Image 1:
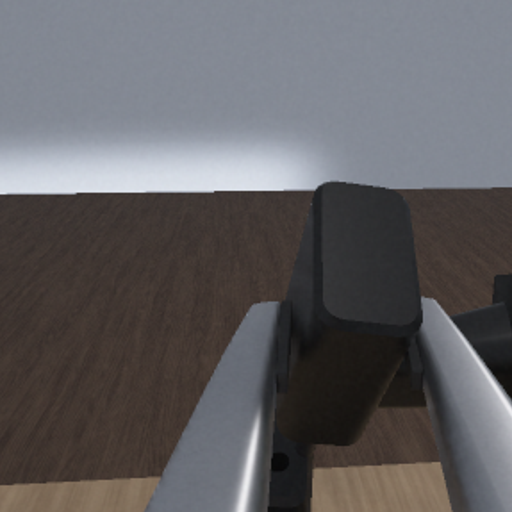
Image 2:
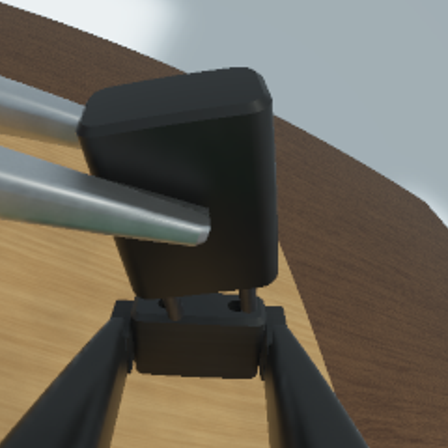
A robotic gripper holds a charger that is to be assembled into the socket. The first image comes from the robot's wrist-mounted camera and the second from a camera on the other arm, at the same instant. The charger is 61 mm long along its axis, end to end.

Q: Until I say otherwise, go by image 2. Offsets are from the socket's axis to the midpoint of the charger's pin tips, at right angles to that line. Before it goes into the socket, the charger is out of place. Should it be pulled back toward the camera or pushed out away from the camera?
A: Pushed out
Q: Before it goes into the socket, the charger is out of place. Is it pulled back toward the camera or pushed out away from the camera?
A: Pulled back
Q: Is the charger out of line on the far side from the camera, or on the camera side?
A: On the camera side, 5.4 mm.
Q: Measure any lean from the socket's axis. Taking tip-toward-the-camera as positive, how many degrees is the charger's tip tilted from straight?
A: -13 degrees
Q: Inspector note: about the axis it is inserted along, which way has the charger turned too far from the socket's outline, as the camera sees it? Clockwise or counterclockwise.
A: counterclockwise
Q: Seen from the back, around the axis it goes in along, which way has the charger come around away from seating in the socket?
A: Counterclockwise
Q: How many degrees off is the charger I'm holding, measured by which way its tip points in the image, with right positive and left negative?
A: 8°
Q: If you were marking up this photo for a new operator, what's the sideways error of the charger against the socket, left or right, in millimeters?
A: Right, 2.9 mm
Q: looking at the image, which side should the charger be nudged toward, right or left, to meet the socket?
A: left
